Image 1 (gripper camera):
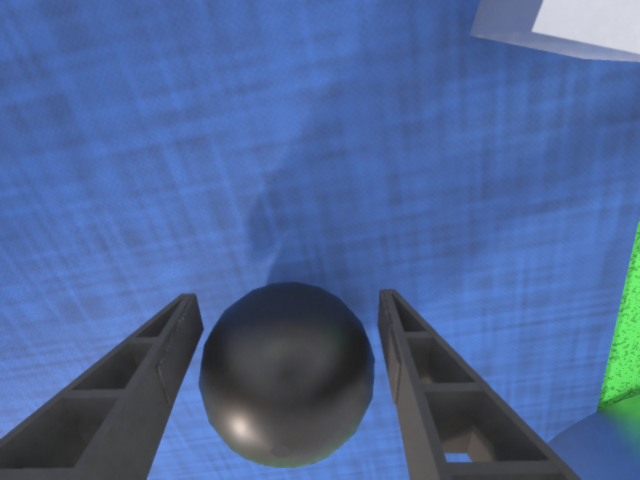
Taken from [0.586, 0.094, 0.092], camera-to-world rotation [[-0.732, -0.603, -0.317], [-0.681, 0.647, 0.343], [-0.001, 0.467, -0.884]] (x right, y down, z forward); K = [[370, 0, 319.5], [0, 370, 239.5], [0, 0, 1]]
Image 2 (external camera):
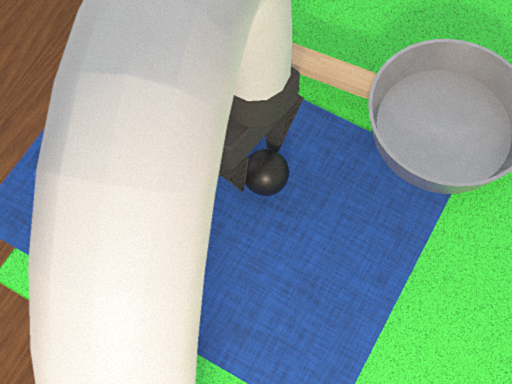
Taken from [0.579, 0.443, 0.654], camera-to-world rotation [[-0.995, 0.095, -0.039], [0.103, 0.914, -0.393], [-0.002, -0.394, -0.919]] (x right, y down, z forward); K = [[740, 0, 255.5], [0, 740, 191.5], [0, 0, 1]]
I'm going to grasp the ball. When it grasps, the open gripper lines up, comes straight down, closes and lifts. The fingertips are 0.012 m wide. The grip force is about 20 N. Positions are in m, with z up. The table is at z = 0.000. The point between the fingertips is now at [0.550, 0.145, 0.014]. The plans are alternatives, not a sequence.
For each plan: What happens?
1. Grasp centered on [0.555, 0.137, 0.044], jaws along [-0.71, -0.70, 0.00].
The fingers miss it, and close on air.
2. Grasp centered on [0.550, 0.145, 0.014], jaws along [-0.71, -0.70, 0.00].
It's held firmly, and lifts cleanly.
